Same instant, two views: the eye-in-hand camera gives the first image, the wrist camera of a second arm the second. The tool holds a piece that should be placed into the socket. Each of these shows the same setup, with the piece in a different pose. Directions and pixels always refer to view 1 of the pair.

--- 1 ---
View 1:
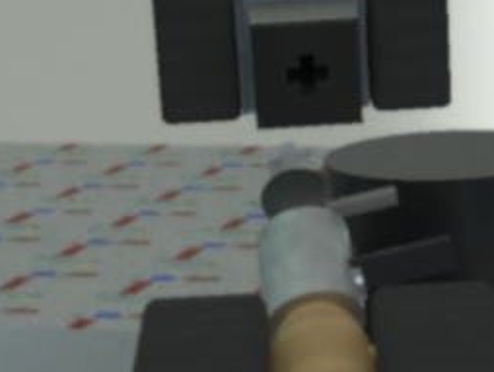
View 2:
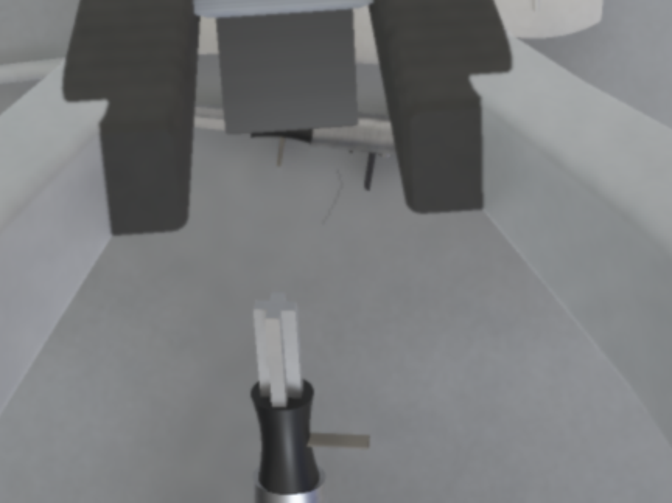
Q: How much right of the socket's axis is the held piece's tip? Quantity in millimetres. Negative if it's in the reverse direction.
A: -3

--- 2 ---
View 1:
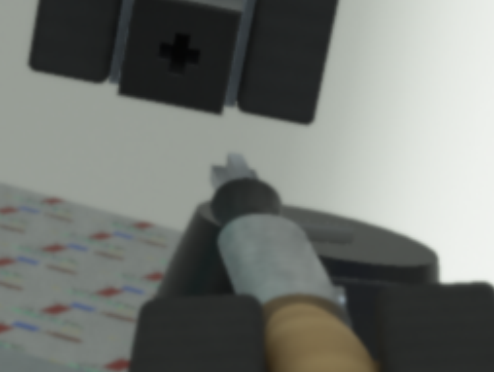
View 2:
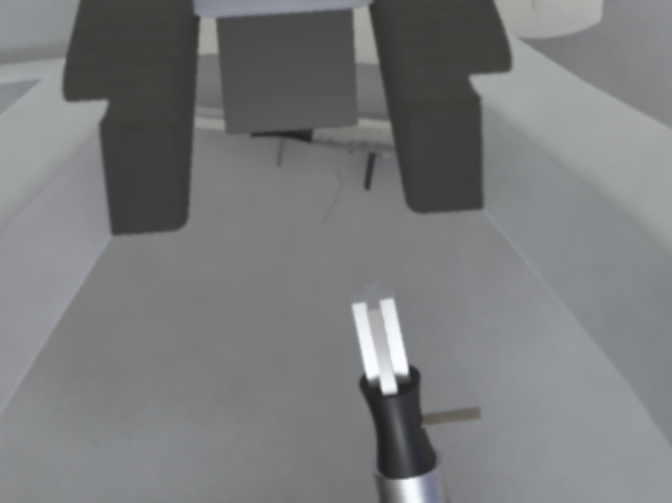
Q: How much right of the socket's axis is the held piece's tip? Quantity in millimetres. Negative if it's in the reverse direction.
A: +6

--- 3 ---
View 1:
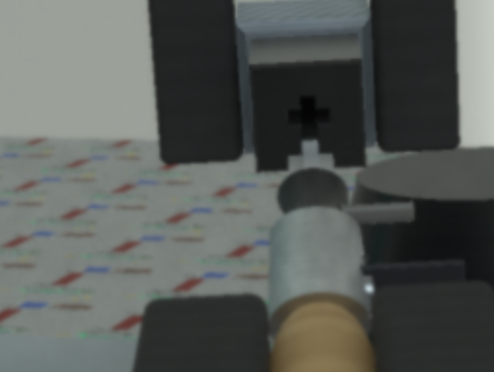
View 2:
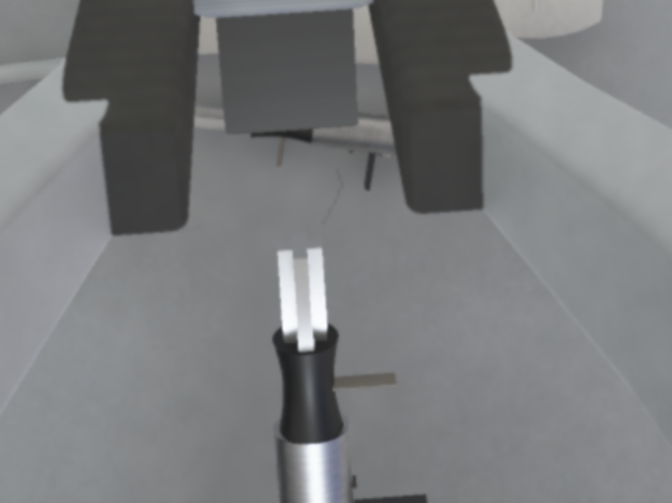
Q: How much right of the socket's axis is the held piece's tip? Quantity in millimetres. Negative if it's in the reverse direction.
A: 0

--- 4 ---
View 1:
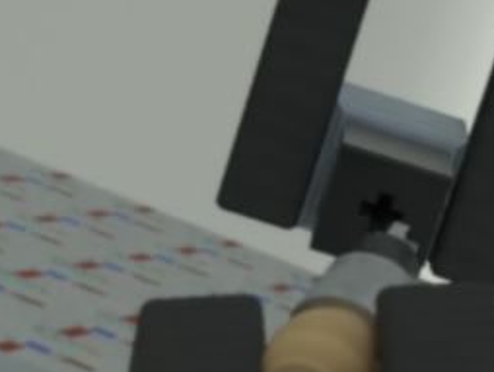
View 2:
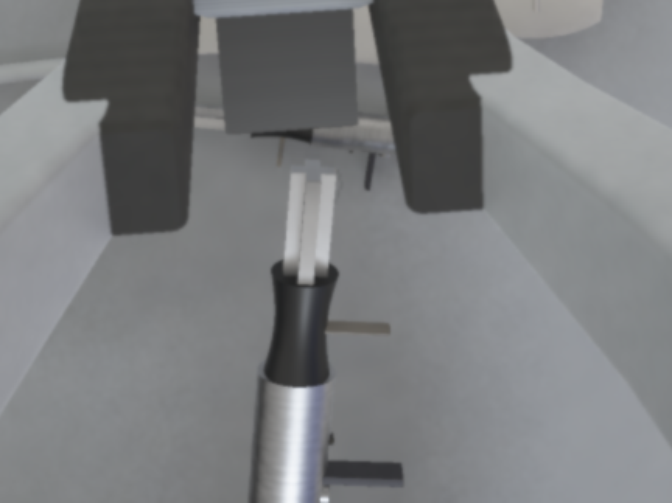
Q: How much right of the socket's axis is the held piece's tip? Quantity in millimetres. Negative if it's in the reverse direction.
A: +1

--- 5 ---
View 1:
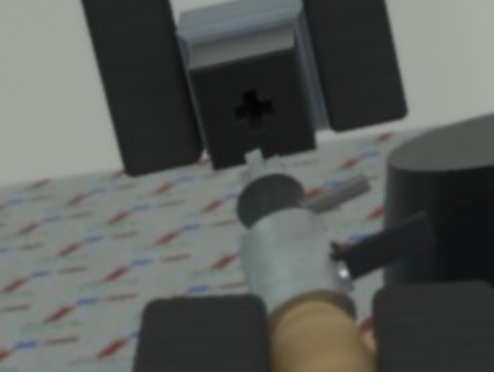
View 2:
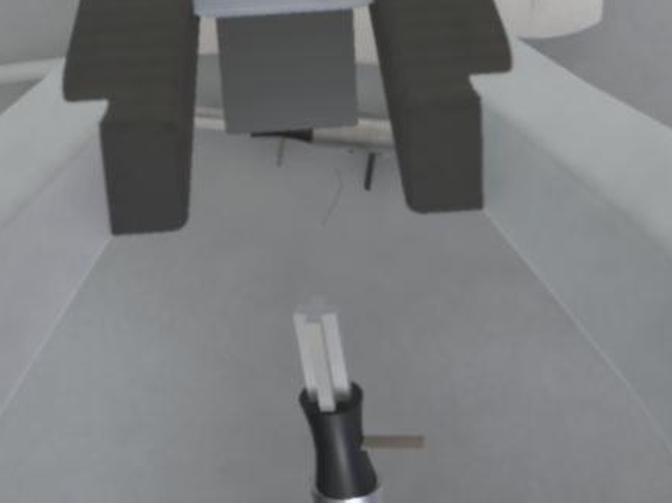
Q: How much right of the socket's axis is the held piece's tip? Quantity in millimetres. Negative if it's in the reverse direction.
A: +1
